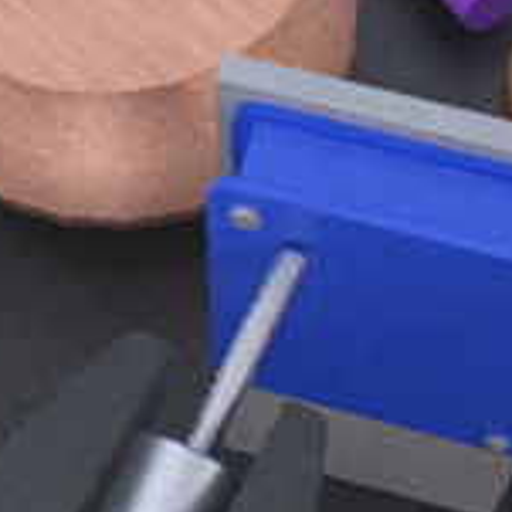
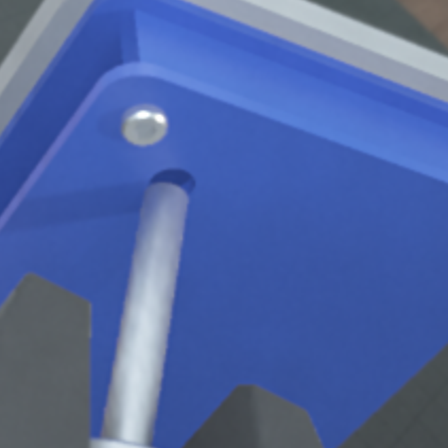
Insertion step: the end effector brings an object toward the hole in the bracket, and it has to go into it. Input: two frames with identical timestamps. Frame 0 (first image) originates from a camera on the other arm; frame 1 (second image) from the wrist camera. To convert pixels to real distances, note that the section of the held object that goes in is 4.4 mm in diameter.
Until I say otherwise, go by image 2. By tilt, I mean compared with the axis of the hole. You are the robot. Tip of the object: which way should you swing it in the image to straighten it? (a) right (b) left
b
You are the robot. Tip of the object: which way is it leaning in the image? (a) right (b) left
a
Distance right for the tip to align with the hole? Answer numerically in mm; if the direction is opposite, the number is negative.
+0.7
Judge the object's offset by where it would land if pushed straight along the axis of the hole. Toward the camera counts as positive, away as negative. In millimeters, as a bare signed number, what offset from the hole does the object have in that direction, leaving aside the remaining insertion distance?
-1.0
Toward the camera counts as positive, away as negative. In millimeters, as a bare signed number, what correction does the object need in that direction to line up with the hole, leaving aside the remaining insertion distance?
1.0
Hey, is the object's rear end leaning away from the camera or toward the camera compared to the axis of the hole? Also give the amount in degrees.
away, 0.8°
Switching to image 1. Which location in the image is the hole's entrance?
[295, 249]
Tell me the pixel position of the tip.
[294, 257]
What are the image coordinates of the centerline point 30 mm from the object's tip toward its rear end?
[196, 453]
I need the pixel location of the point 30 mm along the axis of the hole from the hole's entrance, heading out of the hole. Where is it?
[233, 451]
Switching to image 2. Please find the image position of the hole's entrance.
[171, 184]
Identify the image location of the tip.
[165, 197]
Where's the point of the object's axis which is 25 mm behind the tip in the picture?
[128, 427]
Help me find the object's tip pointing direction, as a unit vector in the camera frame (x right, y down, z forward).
[0.15, -0.62, 0.77]
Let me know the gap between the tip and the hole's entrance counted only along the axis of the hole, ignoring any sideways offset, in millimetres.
0.6 mm
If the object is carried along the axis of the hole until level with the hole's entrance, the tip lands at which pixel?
[165, 192]
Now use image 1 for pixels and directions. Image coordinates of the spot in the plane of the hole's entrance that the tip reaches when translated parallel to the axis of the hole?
[295, 253]
